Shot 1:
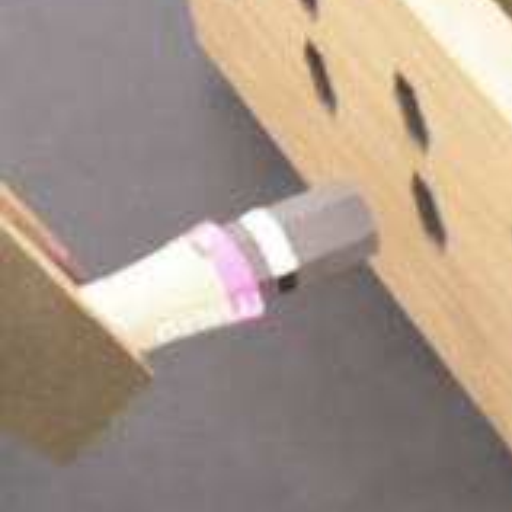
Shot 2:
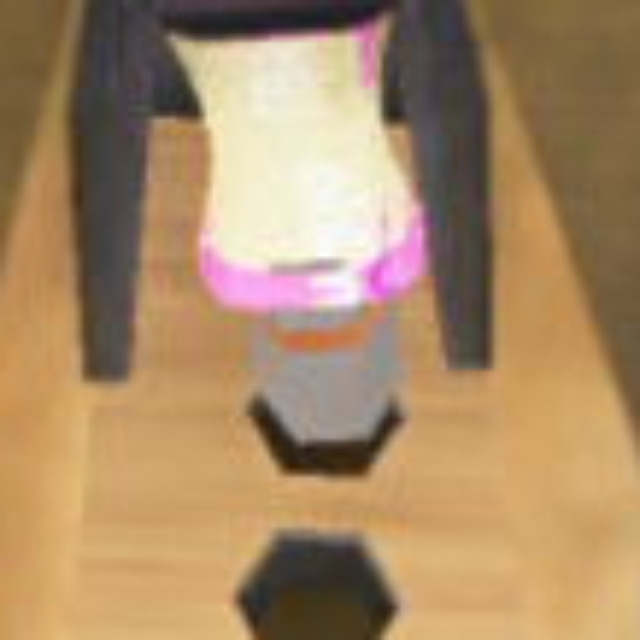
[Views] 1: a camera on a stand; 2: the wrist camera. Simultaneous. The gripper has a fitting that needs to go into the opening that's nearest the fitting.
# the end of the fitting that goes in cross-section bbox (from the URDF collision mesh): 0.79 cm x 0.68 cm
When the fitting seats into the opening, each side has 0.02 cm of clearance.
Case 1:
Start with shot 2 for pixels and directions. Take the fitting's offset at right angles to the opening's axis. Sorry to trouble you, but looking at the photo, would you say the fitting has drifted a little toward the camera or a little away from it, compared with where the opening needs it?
toward
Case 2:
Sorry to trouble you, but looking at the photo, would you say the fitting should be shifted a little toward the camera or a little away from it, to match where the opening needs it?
away
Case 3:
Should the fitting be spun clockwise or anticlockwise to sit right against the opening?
clockwise
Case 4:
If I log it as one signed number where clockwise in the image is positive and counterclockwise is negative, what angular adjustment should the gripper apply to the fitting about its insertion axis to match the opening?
5°
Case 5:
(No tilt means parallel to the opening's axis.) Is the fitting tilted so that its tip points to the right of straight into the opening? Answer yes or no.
yes
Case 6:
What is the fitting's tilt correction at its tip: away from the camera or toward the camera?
The tip needs 5° away from the camera.
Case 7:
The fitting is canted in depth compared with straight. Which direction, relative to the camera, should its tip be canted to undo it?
Away from the camera
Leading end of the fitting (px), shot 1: (362, 214)
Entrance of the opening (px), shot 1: (428, 213)
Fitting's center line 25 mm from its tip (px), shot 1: (114, 319)
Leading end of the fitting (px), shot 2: (330, 387)
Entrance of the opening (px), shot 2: (325, 411)
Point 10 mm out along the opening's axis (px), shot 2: (323, 320)
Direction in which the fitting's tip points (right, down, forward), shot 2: [0.12, 0.74, 0.66]
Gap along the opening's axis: 6.2 mm
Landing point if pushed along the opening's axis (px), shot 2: (331, 441)
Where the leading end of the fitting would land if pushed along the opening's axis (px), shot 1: (424, 195)
